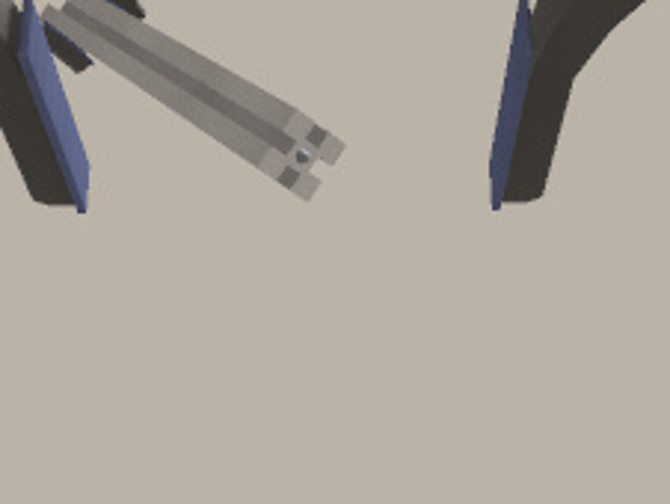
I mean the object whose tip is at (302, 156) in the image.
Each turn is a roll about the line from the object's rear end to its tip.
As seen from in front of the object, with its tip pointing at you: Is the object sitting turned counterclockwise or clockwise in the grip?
counterclockwise
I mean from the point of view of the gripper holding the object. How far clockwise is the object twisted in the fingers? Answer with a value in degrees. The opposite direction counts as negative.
14.8
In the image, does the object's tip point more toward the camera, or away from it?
toward
